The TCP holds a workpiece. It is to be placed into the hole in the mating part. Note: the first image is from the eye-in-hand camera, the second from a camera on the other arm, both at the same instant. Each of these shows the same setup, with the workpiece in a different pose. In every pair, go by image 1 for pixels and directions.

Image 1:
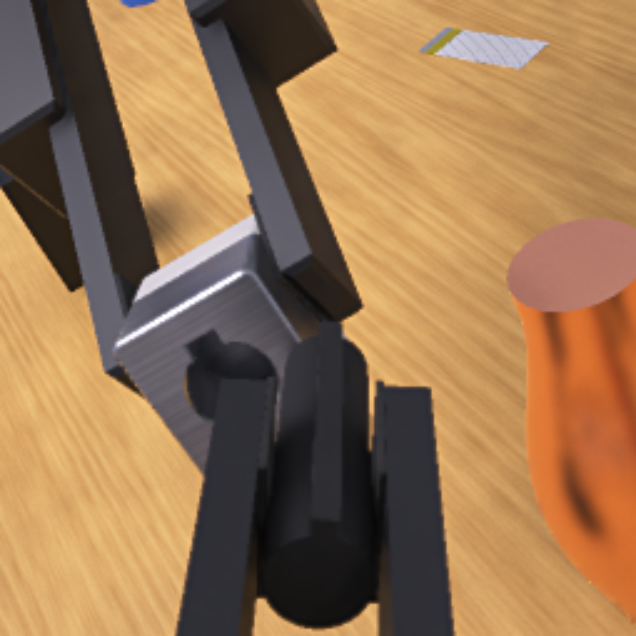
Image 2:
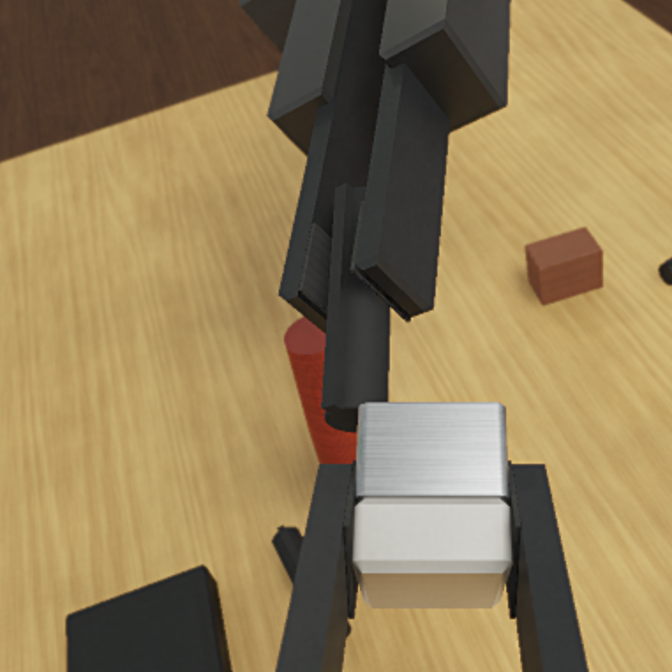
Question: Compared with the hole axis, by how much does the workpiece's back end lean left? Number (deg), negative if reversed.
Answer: 0
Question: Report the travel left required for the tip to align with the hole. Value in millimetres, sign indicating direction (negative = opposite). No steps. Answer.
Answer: 11.2
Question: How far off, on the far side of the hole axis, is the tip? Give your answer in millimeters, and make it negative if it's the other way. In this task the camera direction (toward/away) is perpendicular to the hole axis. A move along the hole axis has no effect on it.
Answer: -5.2

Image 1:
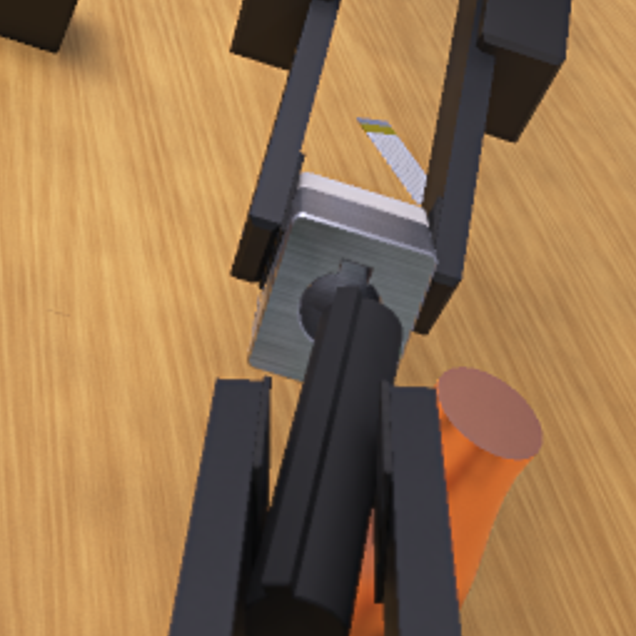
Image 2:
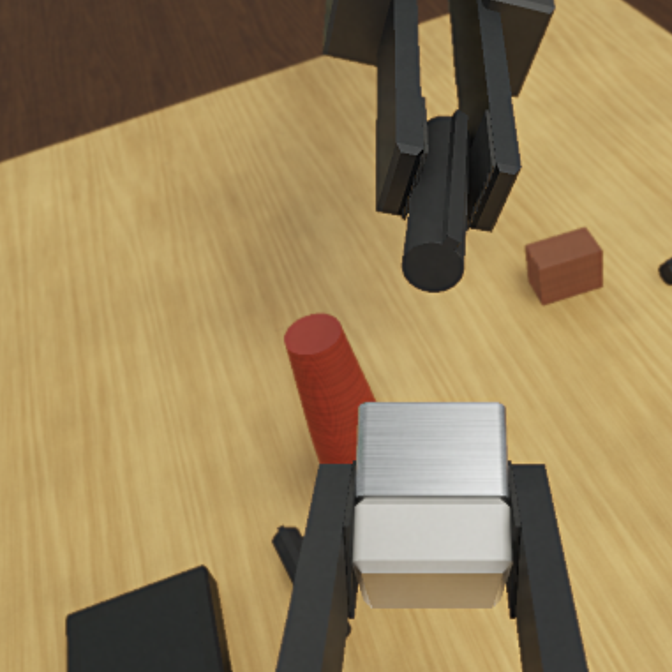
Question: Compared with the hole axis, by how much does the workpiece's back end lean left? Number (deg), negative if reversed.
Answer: 9
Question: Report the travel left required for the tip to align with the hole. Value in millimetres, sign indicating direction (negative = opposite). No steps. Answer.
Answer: 2.5
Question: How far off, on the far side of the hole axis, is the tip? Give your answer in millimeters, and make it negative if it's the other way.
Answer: -7.4

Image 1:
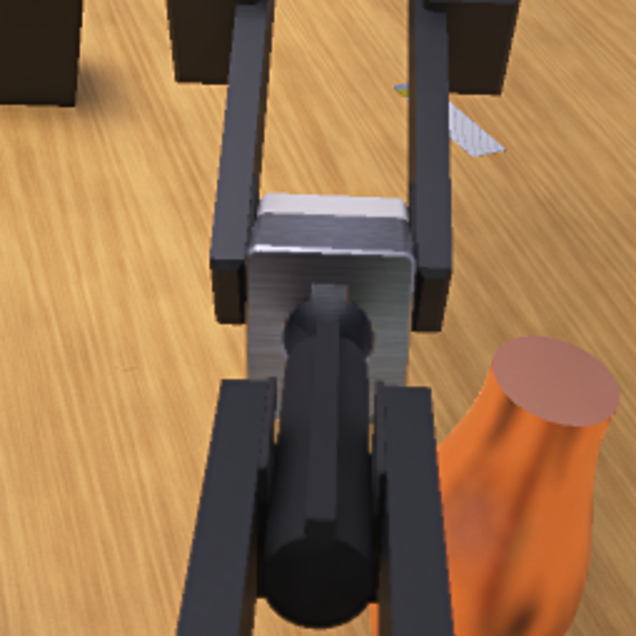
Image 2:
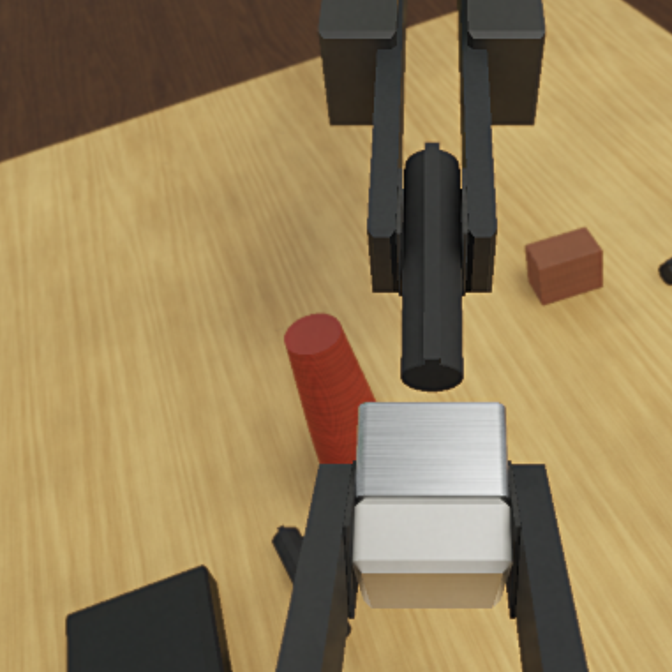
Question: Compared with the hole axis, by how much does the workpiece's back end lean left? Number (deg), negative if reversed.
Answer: 0
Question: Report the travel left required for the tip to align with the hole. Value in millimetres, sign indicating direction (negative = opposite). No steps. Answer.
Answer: 0.0
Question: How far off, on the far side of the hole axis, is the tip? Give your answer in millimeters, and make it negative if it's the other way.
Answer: 0.0

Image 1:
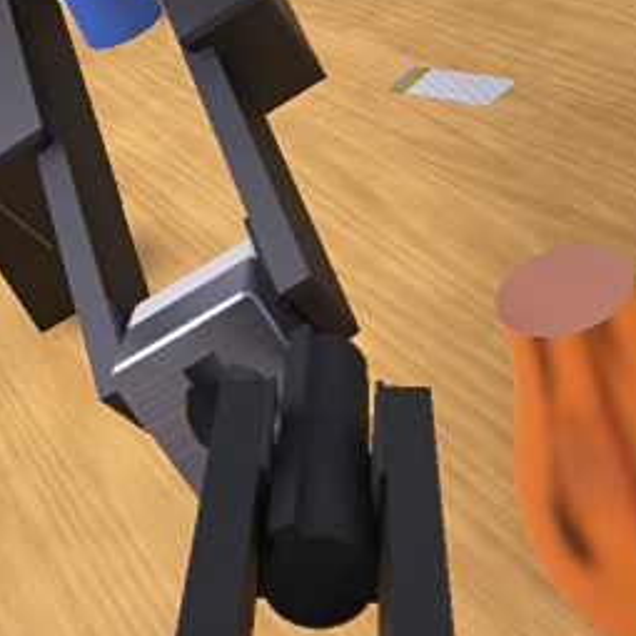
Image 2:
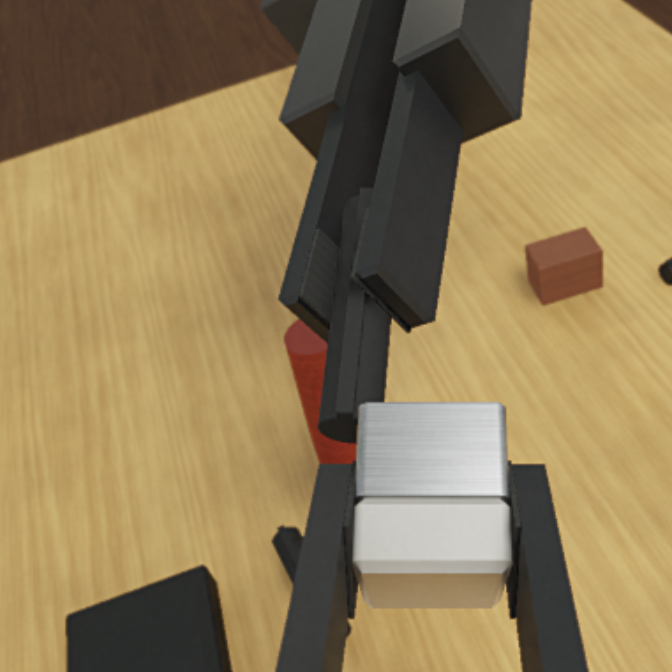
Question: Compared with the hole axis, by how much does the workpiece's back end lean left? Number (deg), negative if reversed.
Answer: 2
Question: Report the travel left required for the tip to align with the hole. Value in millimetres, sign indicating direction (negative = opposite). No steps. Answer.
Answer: 11.2
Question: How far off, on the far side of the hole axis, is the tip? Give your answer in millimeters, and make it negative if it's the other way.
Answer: -6.2

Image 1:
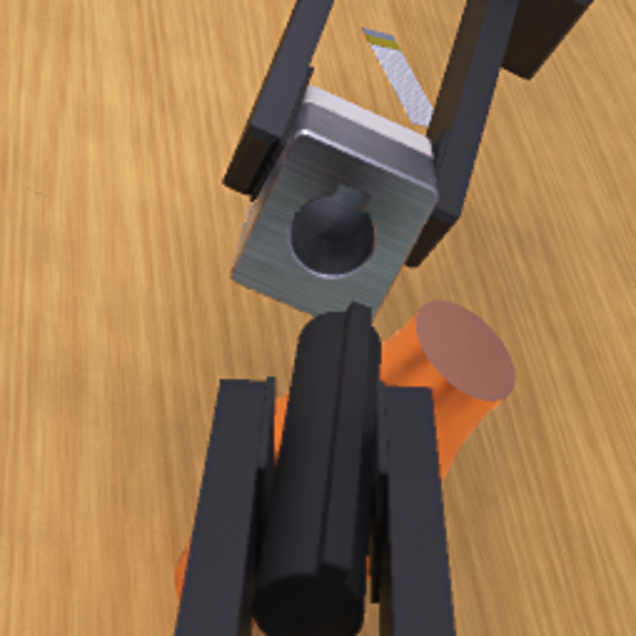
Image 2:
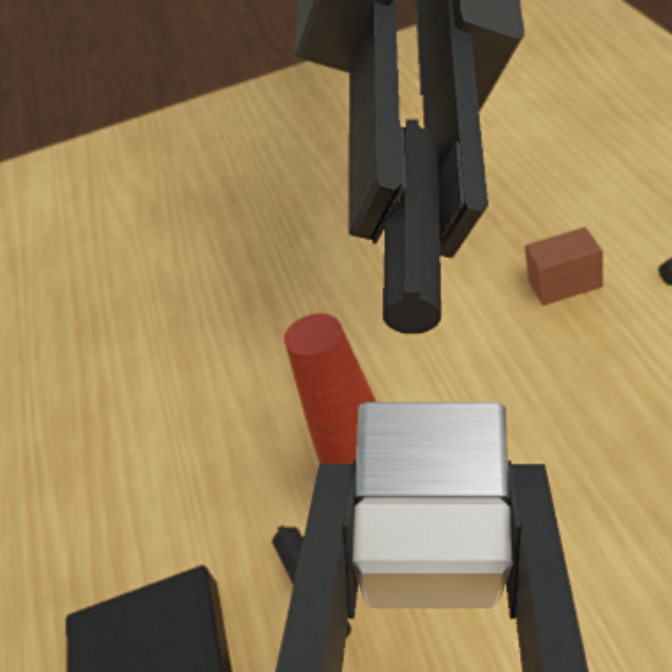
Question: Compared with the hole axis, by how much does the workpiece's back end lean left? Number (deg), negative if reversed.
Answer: 2
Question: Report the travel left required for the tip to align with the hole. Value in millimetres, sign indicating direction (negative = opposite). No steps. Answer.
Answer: 1.8
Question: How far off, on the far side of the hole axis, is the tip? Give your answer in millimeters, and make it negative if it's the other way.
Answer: 4.6
